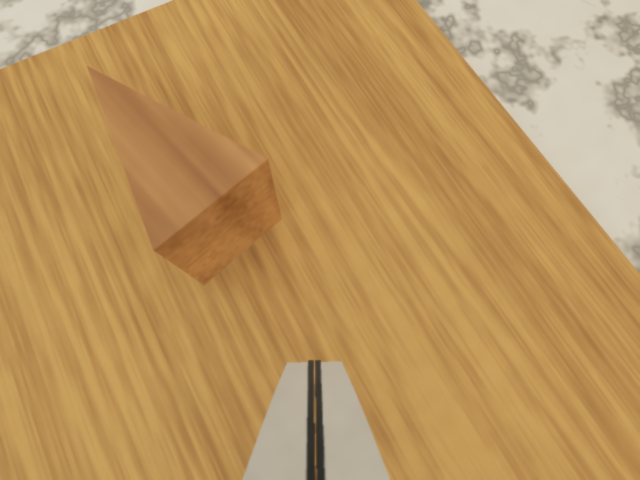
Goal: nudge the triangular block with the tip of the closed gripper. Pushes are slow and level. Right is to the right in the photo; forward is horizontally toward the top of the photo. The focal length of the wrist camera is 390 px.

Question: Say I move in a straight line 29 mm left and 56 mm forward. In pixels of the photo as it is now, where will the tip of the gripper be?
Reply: [210, 172]

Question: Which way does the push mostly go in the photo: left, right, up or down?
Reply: up

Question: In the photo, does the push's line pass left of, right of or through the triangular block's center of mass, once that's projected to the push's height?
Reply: Right of it

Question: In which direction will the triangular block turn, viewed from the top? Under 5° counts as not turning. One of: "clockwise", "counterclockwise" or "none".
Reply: counterclockwise

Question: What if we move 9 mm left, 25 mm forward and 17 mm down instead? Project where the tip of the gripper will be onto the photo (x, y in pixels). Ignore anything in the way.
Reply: [283, 290]

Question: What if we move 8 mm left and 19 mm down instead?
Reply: [285, 379]
